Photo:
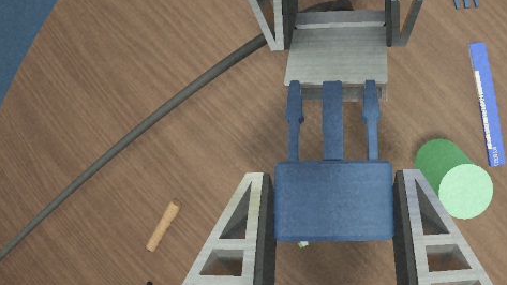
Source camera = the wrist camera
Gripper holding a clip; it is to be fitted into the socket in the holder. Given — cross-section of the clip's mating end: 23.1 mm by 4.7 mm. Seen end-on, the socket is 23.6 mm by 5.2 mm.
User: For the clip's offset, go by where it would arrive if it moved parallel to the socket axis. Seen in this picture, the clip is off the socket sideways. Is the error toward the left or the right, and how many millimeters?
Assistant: Toward the left, 1.2 mm
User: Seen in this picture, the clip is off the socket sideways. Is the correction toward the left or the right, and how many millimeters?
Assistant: Toward the right, 1.2 mm
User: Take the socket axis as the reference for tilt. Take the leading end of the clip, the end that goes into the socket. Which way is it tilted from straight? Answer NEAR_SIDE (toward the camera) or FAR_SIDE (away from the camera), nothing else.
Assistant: NEAR_SIDE
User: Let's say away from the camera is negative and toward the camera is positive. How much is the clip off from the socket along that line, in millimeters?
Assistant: +5.4 mm
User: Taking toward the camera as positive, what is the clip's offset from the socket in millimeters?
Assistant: 5.4 mm
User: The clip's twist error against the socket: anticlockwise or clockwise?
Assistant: The twist error is clockwise.
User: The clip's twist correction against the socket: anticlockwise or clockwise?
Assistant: The twist correction is anticlockwise.
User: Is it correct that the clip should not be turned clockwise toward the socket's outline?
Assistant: Yes
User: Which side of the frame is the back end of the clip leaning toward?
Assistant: Right
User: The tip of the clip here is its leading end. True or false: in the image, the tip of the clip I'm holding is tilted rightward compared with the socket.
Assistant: False
